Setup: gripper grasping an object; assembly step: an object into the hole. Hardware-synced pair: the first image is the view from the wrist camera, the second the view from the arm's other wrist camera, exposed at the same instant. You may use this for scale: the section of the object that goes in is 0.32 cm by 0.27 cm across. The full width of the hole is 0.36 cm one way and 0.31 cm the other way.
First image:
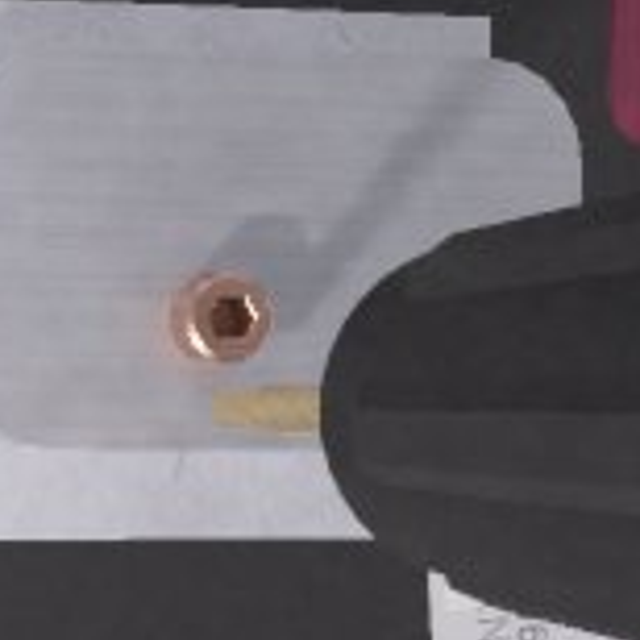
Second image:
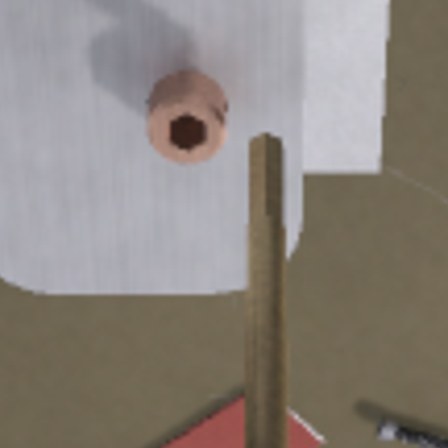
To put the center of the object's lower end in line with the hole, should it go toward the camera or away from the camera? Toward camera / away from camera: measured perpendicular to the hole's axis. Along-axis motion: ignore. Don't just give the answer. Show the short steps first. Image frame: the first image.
The first image: tip at (230, 408), hole at (232, 318)
The second image: tip at (266, 145), hole at (187, 133)
Let g be the gap along the axis, d the offset away from the first image's camera, and s the offset downward in the first image
s ≈ 6.5 mm
In the first image it looks -0.5 mm out along the axis: 0.37 g + 0.93 d - 0.06 s = -0.5
In the second image it looks 0.8 mm out along the axis: 0.56 g - 0.82 d - 0.06 s = 0.8
Solving: g = 1.2 mm, d = -0.6 mm
Answer: away
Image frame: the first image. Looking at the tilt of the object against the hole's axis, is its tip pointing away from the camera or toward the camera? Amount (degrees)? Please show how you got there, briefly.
If it were straight, the object would be seen about 22° from end-on
It's seen about 16° from end-on
Its rear end leans 22 - 16 = 6° toward the camera, so its tip points away from the camera
Answer: away, 6°
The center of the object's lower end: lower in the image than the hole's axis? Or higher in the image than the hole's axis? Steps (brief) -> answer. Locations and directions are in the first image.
Tip at (230, 408), hole at (232, 318)
Gap along the axis ≈ 1.2 mm
Pushed straight in, it lands at (224, 408)
Its miss has a component of 89.9 px down in the image
Scale that way ≈ 13.83 px/mm
Offset = 89.9 / 13.83 = 6.5 mm
Answer: lower
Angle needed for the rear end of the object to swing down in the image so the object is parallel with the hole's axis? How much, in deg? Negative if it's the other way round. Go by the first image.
1
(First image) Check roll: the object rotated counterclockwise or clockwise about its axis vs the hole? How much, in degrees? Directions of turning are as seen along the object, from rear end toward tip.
0°
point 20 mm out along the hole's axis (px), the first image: (354, 309)
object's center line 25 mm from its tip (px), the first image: (350, 409)
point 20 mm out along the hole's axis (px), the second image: (184, 288)
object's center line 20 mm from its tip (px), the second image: (266, 322)
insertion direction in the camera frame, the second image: [-0.02, -0.78, 0.63]
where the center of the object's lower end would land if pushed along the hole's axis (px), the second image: (266, 137)
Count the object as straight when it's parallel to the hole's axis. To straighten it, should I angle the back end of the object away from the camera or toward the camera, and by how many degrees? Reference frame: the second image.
Toward the camera, 6 degrees
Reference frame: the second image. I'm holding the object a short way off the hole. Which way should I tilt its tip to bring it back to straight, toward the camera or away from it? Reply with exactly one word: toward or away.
away
